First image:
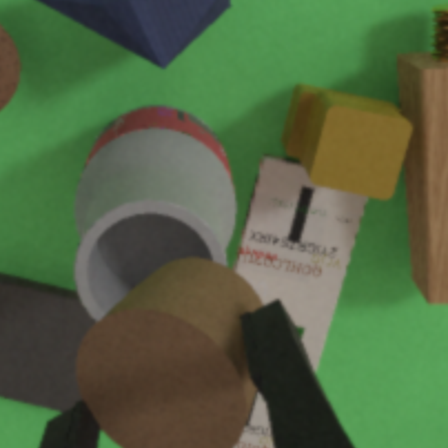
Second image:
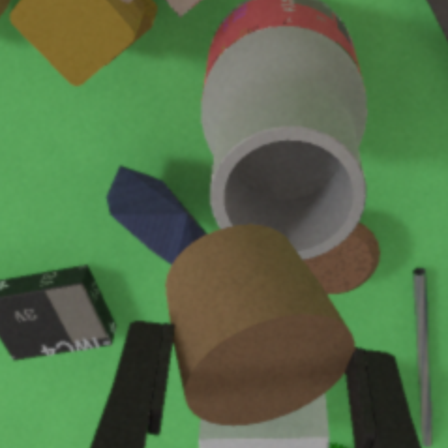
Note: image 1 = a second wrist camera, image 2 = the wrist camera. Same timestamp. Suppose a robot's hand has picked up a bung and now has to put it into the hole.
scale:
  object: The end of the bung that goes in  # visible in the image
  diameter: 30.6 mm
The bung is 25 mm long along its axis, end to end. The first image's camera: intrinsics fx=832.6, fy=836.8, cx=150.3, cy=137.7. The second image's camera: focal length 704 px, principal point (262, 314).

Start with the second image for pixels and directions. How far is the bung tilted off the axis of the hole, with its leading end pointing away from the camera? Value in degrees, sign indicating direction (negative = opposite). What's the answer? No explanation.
-10

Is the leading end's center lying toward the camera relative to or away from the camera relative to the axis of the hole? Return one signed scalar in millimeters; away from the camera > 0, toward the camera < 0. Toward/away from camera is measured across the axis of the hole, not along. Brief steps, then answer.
The second image: leading end at (231, 275), hole at (288, 199)
The first image: leading end at (203, 319), hole at (150, 273)
Let g be the gap along the axis, d the offset away from the second image's camera, and s the offset to the right in the second image
s ≈ -12.5 mm
In the second image it looks 14.5 mm out along the axis: 0.53 g + 0.85 d + 0.06 s = 14.5
In the first image it looks 8.3 mm out along the axis: 0.41 g - 0.65 d + 0.64 s = 8.3
Solving: g = 34.3 mm, d = -3.4 mm
Final answer: -3.4

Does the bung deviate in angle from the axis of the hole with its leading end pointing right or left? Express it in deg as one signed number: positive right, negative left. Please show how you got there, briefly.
Leading end at (231, 275)
20 mm back along its center line: (262, 351)
If it were straight, that would be at (228, 343)
The difference has a component of 34.2 px right
At about 5.46 px/mm, that's 34.2 / 5.46 = 6.3 mm
Its tail end leans asin(6.3 / 20) = 18° that way, so its leading end points left
Final answer: -18

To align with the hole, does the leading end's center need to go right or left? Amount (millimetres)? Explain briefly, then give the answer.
Leading end at (231, 275), hole at (288, 199)
Gap along the axis ≈ 34.6 mm
Pushed straight in, it lands at (236, 186)
Its miss has a component of 52.0 px left
Scale that way ≈ 4.15 px/mm
Offset = 52.0 / 4.15 = 12.5 mm
Final answer: 12.5 mm right
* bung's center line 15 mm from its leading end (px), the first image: (178, 359)
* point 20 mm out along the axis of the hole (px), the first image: (148, 310)
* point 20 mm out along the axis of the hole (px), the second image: (290, 247)
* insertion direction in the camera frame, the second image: [0.00, -0.66, 0.75]
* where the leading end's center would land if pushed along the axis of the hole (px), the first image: (198, 253)
